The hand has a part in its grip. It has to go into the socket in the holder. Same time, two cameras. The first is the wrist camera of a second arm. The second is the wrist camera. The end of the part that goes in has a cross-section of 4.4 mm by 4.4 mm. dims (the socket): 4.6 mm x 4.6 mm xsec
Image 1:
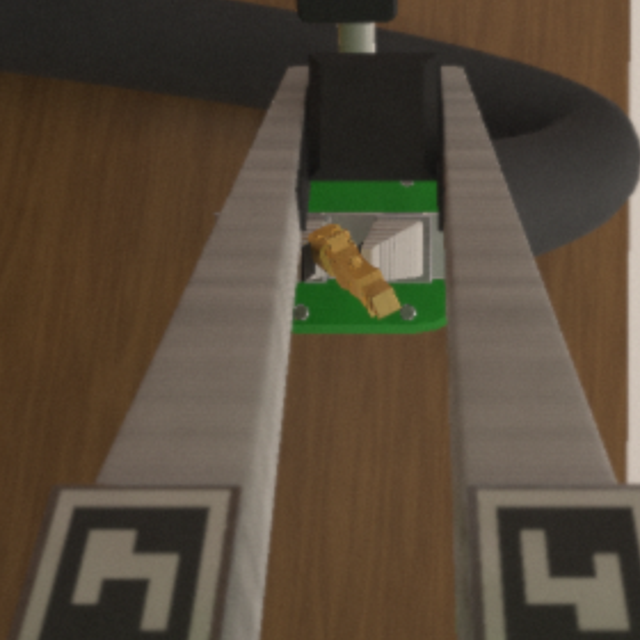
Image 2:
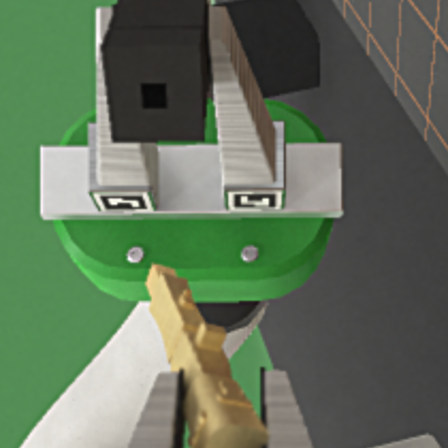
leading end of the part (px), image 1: (385,303)
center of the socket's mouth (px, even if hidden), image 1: (380,130)
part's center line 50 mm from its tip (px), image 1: (336,253)
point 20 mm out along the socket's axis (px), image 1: (383,135)
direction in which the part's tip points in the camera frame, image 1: [0.26, 0.04, -0.97]
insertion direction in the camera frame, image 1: [0.00, -0.07, -1.00]
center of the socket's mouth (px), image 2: (154,96)
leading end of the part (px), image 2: (159,275)
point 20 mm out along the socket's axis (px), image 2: (144,142)
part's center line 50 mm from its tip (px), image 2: (218,414)
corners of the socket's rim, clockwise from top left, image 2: (140,83), (165,83), (167,108), (142,108)
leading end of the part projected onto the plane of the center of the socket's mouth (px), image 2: (163,247)
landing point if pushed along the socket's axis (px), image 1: (384,312)
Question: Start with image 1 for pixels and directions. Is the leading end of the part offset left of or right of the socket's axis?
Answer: right
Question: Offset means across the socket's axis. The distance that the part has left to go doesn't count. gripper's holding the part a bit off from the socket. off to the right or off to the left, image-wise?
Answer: to the right
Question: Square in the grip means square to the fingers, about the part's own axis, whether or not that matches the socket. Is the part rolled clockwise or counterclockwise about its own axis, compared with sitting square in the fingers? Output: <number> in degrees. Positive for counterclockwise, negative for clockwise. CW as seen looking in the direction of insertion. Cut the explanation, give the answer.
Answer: -23.4
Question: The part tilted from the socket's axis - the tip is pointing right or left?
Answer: right
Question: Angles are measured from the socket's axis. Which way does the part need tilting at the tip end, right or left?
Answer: Left
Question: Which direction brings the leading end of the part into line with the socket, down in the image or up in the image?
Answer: up
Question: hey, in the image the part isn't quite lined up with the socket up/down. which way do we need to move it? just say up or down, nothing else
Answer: up
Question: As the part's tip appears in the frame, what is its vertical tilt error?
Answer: Tip tilted down
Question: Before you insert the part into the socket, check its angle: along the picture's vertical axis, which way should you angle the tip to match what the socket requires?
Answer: Up
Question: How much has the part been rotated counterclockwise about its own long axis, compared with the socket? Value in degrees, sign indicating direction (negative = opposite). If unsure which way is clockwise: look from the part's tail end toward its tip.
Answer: -24.2
